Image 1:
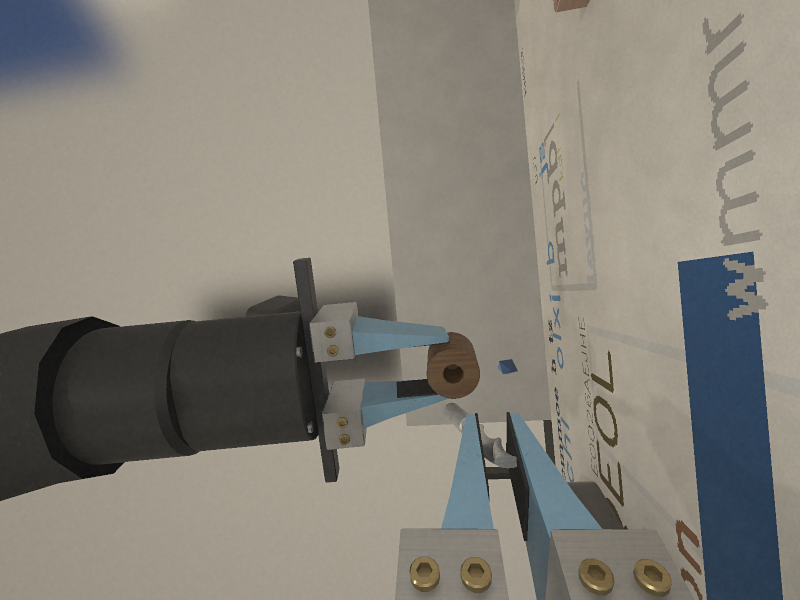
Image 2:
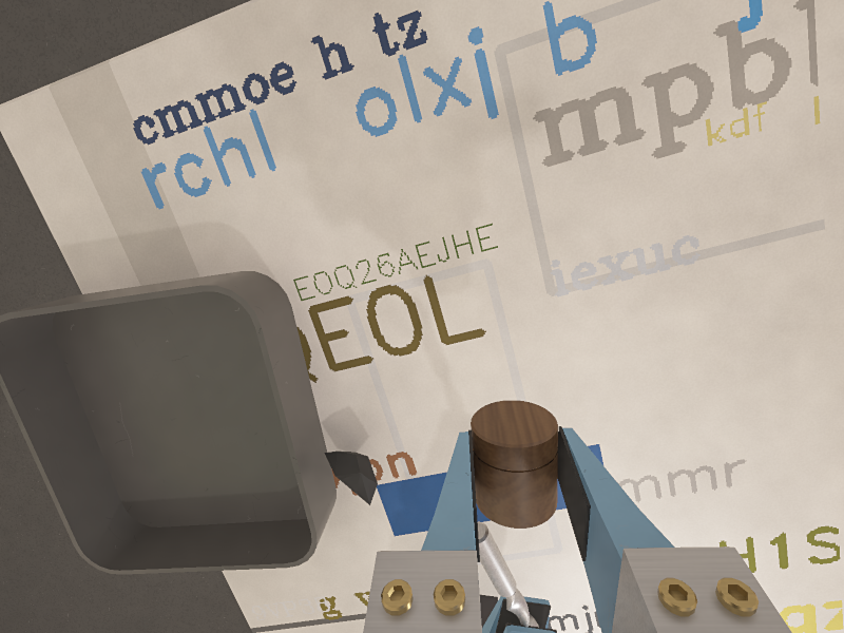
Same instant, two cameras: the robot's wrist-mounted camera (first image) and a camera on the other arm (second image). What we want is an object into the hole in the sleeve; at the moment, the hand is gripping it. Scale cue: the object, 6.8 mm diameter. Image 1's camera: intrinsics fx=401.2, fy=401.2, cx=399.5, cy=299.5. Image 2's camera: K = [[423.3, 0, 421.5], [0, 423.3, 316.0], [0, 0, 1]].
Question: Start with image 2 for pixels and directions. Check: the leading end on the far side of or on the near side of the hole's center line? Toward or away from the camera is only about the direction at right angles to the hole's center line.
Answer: near side

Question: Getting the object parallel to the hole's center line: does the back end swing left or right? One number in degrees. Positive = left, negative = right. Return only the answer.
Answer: +16

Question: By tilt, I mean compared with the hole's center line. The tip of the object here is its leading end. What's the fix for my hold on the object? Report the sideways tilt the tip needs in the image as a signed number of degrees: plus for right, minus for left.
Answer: 16°

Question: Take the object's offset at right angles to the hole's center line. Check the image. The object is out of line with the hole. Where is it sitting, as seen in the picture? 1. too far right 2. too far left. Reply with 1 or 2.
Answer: 2

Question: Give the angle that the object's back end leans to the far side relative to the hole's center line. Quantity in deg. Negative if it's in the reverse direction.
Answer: +12

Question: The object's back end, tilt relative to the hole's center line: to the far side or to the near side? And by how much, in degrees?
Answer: far side, 12°
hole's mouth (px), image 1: (453, 374)
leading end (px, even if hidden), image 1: (451, 410)
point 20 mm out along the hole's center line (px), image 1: (455, 395)
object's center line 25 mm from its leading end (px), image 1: (466, 423)
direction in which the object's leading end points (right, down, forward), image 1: [-0.08, 0.09, 0.99]
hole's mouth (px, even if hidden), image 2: (515, 498)
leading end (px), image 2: (476, 531)
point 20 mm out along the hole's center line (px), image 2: (517, 552)
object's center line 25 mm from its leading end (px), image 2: (501, 578)
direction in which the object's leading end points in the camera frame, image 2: [-0.38, -0.82, -0.44]
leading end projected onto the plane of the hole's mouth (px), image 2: (474, 504)
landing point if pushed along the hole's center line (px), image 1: (450, 400)
